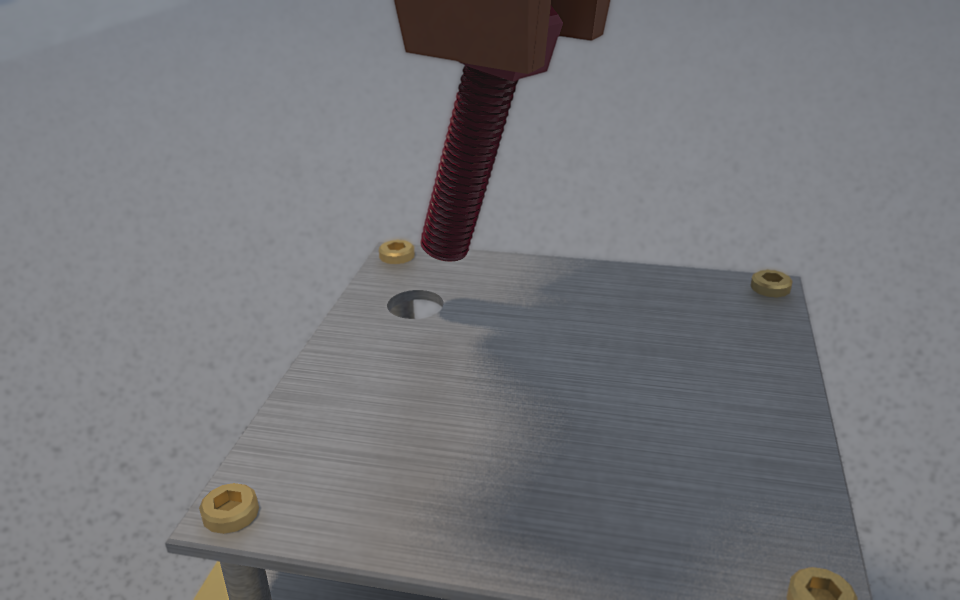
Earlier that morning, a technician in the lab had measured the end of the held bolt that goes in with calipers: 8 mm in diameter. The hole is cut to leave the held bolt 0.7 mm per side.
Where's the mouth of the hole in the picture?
(415, 304)
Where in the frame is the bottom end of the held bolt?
(443, 247)
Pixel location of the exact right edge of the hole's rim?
(443, 302)
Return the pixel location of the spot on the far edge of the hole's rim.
(414, 290)
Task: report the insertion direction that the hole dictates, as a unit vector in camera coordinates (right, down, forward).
[0.02, 0.86, 0.51]
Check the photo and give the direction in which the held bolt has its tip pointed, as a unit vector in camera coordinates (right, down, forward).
[-0.24, 0.74, 0.63]
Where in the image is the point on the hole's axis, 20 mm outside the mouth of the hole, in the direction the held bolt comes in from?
(407, 192)
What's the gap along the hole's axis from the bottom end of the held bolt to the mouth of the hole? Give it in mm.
11.7 mm
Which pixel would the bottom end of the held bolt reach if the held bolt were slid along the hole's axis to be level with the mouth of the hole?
(446, 311)
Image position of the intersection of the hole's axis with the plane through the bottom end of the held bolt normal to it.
(410, 240)
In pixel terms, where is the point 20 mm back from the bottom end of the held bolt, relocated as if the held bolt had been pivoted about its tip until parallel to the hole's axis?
(438, 123)
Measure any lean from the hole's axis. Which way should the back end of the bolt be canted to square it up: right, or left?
It should be canted left.
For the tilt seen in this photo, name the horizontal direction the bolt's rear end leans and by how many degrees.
Right, 14°
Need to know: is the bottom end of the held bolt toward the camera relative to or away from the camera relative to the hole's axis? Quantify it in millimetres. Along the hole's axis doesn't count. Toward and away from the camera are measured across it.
toward, 2.8 mm
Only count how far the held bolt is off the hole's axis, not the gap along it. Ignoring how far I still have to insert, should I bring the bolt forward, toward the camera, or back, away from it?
I should bring it back.
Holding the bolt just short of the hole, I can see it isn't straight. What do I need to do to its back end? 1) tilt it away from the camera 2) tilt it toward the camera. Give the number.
1
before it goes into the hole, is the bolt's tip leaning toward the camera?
no
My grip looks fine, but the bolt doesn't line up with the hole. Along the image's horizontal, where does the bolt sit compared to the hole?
To the right of it.
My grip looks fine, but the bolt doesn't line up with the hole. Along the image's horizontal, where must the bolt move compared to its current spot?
To the left of it.
